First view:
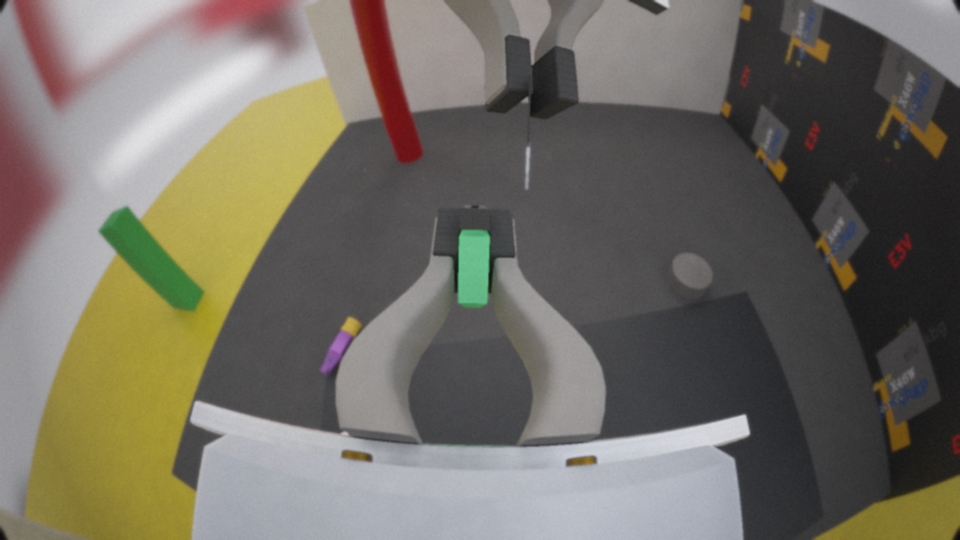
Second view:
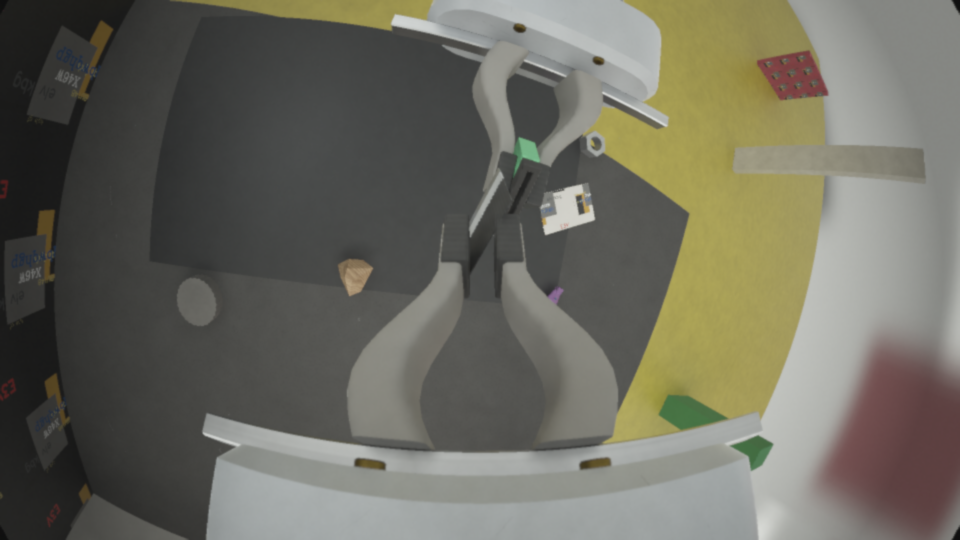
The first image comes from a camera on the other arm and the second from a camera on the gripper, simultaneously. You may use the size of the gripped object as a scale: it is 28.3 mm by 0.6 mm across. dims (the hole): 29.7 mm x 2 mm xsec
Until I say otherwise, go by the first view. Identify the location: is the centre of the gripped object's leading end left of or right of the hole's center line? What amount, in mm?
14 mm right
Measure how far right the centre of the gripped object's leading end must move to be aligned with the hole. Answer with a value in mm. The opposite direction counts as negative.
-14
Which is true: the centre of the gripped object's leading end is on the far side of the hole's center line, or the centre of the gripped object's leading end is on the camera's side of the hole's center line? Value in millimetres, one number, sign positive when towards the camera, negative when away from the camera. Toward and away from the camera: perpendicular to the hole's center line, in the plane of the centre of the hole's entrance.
0
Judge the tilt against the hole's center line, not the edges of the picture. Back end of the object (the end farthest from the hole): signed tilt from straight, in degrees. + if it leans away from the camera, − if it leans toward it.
-12.3°
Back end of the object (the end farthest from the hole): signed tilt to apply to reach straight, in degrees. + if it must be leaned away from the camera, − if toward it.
12.3°
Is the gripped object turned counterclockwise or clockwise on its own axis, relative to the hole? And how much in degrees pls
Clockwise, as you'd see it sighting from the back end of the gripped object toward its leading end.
8.6° clockwise
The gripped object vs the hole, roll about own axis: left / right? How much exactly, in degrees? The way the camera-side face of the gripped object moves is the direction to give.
8.6° left
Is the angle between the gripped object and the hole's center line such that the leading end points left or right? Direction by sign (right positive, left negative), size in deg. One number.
0.5
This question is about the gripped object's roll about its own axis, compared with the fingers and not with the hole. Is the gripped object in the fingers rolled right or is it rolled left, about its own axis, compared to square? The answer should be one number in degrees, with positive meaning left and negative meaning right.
26.5
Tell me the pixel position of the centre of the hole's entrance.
[475, 206]
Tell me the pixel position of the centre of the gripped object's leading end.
[527, 180]
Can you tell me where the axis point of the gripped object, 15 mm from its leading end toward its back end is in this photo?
[528, 126]
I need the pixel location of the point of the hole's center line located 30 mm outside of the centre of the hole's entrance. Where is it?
[478, 101]
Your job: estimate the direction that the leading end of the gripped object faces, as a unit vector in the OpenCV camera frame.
[-0.01, 0.91, 0.41]
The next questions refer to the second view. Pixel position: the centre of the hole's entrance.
[514, 204]
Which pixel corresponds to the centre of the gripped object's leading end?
[479, 203]
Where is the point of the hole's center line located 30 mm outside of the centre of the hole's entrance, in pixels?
[521, 261]
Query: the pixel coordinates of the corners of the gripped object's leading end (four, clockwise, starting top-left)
[497, 169], [498, 170], [464, 235], [462, 235]
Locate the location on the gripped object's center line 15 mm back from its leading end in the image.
[483, 223]
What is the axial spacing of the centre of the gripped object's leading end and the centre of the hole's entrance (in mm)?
8
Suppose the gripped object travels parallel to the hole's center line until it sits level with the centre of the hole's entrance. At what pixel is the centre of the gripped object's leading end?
[480, 191]
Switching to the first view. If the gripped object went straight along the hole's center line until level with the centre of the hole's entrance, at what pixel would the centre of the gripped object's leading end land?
[525, 208]
